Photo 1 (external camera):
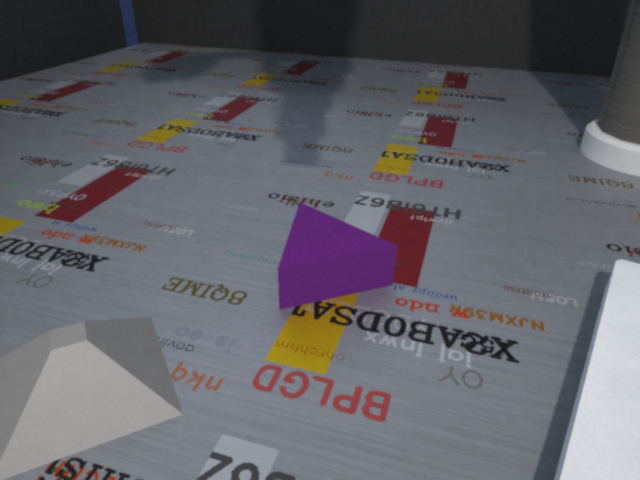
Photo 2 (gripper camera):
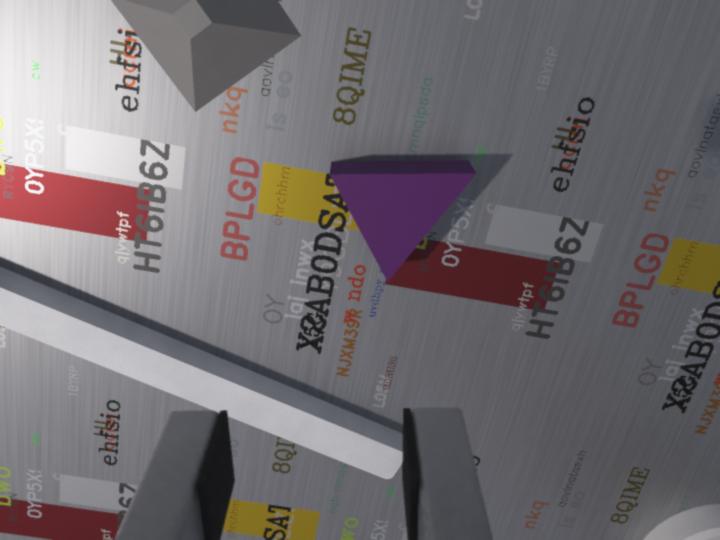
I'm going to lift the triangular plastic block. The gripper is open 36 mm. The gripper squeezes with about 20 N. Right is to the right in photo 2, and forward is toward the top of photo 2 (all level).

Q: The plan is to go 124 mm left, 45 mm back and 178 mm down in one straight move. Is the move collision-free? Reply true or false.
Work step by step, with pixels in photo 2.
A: Path of the gripper's tip: (316, 444) to (80, 286)
Height above the table: 188 mm to 10 mm
After 214 mm, a finger hits the hammer at (48, 307).
Answer: false
